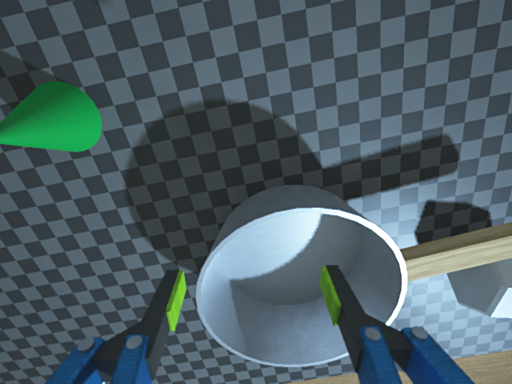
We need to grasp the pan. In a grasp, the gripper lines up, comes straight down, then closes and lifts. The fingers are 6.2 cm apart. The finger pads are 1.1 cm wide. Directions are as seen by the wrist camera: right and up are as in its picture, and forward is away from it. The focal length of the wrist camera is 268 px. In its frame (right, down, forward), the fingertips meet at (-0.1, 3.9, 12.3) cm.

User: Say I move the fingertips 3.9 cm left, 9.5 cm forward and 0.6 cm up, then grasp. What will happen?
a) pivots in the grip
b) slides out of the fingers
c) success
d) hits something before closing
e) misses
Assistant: a

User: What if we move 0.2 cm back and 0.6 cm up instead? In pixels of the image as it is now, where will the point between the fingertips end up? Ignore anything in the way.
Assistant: (253, 265)

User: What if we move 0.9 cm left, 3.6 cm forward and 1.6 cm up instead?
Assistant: (238, 230)

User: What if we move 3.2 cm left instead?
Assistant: (183, 277)

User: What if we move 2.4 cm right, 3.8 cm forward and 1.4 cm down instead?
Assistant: (293, 280)

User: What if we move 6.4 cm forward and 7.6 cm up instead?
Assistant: (254, 138)

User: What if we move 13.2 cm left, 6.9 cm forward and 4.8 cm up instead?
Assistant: (69, 179)

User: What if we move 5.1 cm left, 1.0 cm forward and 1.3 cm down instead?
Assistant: (150, 297)

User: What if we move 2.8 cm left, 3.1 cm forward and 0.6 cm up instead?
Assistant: (204, 248)
